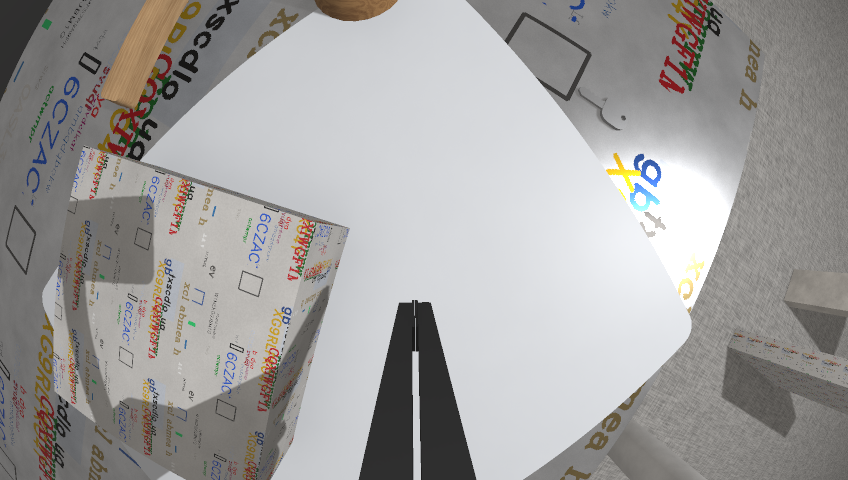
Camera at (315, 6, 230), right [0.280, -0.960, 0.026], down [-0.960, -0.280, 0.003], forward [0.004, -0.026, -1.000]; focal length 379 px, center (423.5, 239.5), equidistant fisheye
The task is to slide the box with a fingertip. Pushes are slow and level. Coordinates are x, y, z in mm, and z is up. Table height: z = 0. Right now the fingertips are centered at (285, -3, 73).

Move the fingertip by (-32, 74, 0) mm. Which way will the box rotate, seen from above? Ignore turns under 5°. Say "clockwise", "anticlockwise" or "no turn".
no turn

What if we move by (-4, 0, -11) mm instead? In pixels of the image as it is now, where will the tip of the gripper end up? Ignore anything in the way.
(412, 315)

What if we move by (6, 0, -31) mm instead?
(418, 290)

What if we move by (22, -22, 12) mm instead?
(484, 279)
